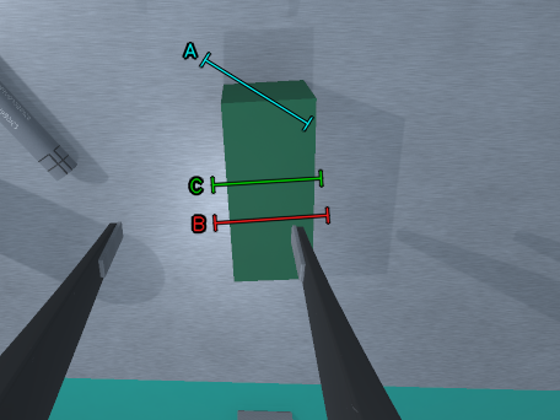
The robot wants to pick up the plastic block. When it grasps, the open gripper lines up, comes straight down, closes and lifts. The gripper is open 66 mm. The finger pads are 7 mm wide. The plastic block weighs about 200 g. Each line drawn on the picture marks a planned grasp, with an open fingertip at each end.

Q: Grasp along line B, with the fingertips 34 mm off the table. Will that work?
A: Yes
